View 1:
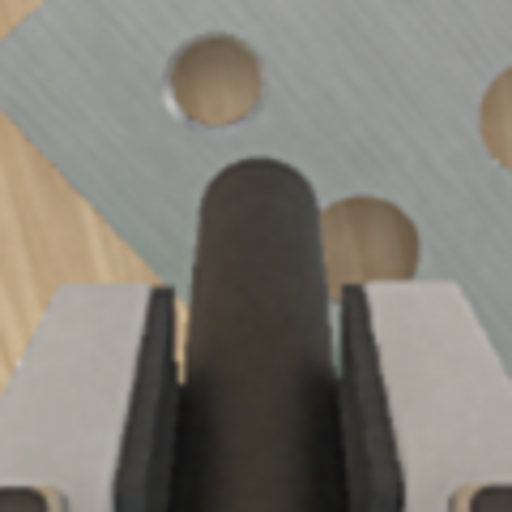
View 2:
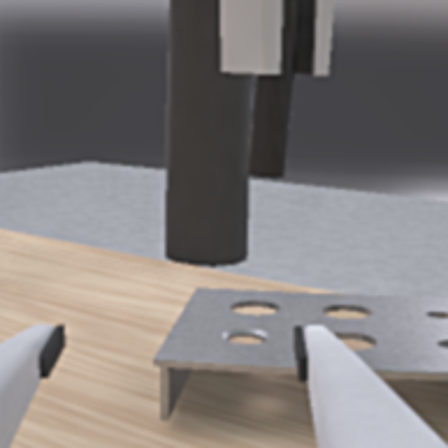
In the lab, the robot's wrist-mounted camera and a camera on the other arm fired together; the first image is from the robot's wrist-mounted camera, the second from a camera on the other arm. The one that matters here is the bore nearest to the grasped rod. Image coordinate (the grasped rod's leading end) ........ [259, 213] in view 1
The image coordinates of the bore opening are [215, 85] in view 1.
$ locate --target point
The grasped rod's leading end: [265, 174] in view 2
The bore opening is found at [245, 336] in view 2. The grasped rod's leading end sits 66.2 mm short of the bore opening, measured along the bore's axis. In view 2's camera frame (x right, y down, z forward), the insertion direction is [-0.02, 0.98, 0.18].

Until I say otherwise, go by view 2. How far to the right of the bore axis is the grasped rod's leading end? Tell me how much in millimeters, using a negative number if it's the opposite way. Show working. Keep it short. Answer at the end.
Tip at [265, 174], bore at [245, 336]
Gap along the axis ≈ 66.2 mm
Pushed straight in, it lands at [261, 333]
Its miss has a component of 15.7 px right
Scale that way ≈ 2.44 px/mm
Offset = 15.7 / 2.44 = 6.4 mm
Answer: 6.4
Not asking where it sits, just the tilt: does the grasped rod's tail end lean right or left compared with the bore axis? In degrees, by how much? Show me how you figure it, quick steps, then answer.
Tip at [265, 174]
30 mm back along its center line: [272, 99]
If it were straight, that would be at [267, 98]
The difference has a component of 5.1 px right
At about 2.56 px/mm, that's 5.1 / 2.56 = 2.0 mm
Its tail end leans asin(2.0 / 30) = 4° that way, so its tip points left
Answer: right, 4°
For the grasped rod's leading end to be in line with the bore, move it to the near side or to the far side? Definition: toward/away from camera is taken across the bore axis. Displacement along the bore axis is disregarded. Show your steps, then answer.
View 2: tip at [265, 174], bore at [245, 336]
View 1: tip at [259, 213], bore at [215, 85]
Let g be the gap along the axis, d the offset away from view 2's camera, and s the offset to the right in view 2
s ≈ 6.4 mm
In view 2 it looks 64.1 mm out along the axis: 0.95 g + 0.32 d = 64.1
In view 1 it looks 14.9 mm out along the axis: 0.22 g - 0.79 d + 0.58 s = 14.9
Solving: g = 66.0 mm, d = 4.2 mm
Answer: near side
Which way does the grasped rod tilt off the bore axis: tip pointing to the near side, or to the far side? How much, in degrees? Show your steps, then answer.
If it were straight, the grasped rod would be seen about 83° from end-on
It's seen about 79° from end-on
Its tail end leans 83 - 79 = 4° to the near side, so its tip points to the far side
Answer: far side, 4°
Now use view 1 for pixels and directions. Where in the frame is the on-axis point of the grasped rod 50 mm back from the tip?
[258, 453]
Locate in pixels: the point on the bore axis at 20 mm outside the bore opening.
[211, 111]
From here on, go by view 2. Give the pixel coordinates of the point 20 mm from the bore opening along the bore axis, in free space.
[246, 289]
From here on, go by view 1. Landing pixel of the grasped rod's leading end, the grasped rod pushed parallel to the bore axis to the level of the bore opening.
[257, 93]
